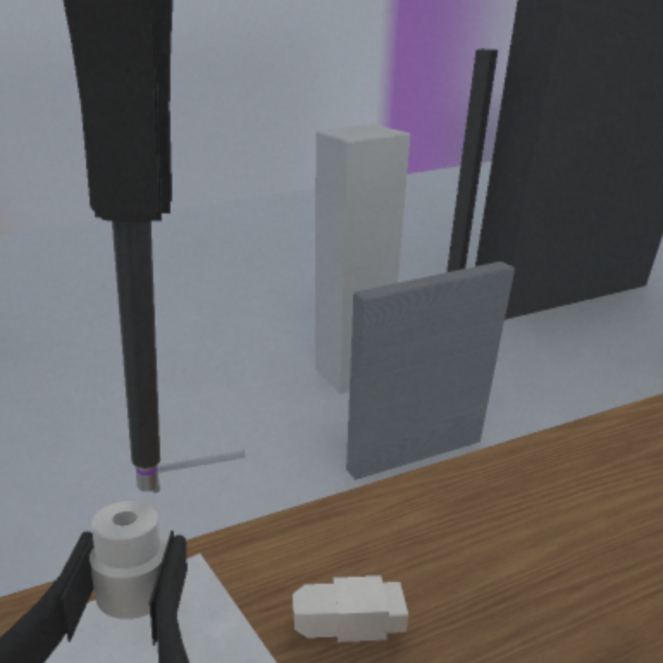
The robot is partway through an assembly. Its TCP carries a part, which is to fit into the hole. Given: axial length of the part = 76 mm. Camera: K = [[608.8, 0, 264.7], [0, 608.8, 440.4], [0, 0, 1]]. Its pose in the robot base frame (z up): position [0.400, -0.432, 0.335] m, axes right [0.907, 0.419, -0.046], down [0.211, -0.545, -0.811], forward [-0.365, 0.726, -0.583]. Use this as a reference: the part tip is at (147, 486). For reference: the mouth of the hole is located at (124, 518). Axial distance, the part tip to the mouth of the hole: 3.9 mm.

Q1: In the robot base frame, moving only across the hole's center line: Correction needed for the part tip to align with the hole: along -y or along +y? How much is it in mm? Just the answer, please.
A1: 8.7 mm -y
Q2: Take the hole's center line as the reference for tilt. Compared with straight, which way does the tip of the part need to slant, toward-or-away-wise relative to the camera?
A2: Toward the camera
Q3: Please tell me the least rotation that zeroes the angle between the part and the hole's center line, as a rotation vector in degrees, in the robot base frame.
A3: [-1, -2, 0]
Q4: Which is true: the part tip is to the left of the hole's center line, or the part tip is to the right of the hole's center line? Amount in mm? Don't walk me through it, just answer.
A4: 6.0 mm right
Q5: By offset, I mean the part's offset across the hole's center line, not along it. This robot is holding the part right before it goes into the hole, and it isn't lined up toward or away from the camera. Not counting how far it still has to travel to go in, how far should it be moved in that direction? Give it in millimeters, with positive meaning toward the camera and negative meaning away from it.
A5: +6.4 mm
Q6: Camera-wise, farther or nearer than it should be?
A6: Farther
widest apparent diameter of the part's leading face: 19 px
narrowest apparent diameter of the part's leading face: 11 px
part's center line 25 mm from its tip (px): (141, 392)
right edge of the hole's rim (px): (137, 516)
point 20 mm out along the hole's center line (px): (116, 442)
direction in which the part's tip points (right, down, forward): [-0.05, 0.86, 0.50]
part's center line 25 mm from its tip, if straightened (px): (139, 390)
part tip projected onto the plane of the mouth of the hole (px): (148, 500)
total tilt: 3 degrees
